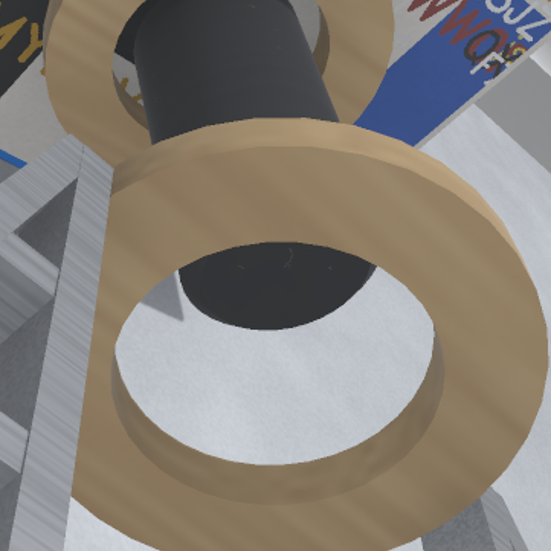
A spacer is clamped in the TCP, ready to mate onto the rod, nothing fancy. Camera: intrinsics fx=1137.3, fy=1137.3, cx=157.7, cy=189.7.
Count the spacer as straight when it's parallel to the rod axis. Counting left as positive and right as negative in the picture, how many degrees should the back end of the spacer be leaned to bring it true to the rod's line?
-6°
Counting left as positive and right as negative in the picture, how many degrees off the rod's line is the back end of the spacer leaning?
6°
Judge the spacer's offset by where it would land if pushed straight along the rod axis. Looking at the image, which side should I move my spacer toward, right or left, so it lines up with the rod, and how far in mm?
Right, 3.3 mm
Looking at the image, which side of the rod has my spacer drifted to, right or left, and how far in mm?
Left, 3.3 mm
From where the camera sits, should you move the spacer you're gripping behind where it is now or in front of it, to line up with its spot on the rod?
Behind
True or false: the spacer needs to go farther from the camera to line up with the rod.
True
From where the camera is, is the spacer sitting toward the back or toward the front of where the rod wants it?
front
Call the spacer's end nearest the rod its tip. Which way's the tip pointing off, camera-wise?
Away from the camera.
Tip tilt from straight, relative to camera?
16° away from the camera.
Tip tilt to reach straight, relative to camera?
16° toward the camera.
